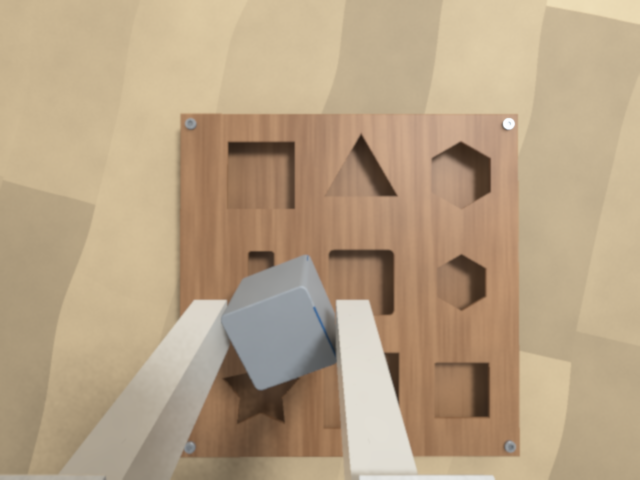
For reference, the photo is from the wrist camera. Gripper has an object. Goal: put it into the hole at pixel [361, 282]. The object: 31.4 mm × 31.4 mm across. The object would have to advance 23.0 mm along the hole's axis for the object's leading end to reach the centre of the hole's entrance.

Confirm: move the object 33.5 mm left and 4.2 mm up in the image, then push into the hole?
No. That move goes the wrong way. Swing the object's tail end 16° up in the image, pivoting on its leading end. Turn it 22° clockwise, as seen from its tail end. Shift the object 33.5 mm right and 4.2 mm up in the image. Then guide it straight in.

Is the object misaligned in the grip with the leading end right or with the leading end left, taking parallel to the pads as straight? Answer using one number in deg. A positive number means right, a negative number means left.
0

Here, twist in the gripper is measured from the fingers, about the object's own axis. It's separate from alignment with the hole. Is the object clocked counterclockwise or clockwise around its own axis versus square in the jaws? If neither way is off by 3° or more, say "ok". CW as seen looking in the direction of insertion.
counterclockwise
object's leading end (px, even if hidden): (288, 298)
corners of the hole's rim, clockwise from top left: (328, 249), (394, 249), (394, 315), (328, 315)
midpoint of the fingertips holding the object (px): (282, 322)
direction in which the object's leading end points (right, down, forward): [0.00, -0.27, 0.96]
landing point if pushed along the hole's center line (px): (292, 291)
